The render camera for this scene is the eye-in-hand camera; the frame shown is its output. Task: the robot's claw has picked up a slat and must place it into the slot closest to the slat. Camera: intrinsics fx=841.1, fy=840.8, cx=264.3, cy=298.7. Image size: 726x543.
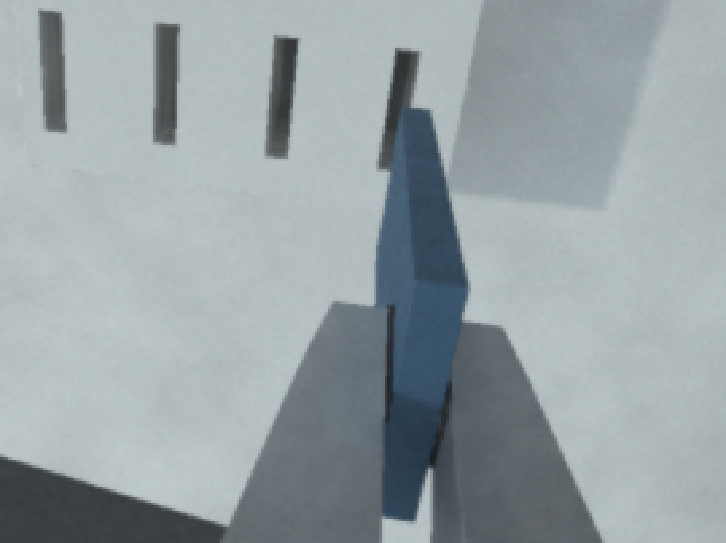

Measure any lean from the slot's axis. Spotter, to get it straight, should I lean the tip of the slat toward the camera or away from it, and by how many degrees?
Toward the camera, 5°
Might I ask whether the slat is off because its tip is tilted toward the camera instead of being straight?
No
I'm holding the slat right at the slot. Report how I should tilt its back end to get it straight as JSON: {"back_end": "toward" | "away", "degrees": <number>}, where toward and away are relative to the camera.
{"back_end": "away", "degrees": 5}
